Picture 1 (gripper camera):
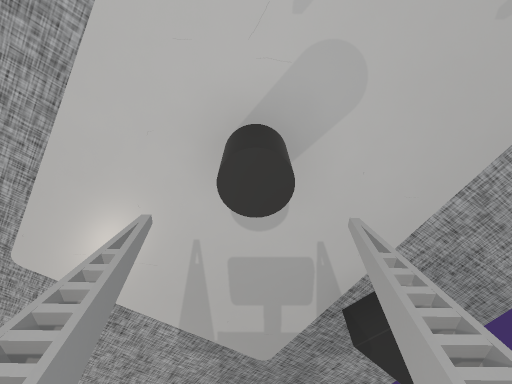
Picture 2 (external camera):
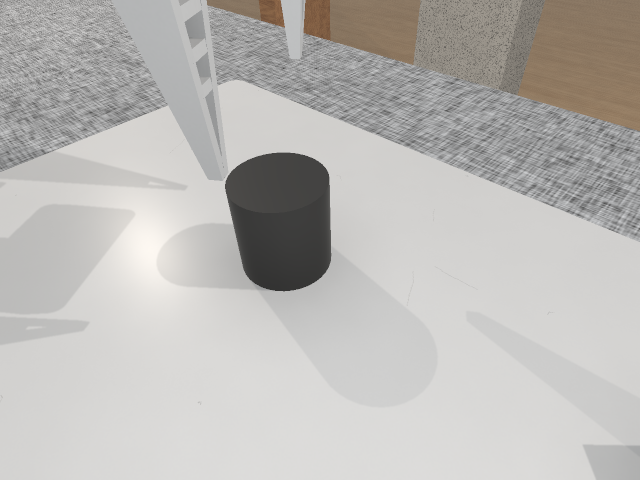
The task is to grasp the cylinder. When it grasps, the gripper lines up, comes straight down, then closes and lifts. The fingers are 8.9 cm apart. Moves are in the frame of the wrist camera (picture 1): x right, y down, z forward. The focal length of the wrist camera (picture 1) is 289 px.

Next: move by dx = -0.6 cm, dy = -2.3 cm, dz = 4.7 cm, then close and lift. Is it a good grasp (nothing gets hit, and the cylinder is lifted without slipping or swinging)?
Yes.

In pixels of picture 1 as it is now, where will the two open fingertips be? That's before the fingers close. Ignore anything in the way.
(169, 174) and (314, 176)

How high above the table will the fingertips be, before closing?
2.5 cm
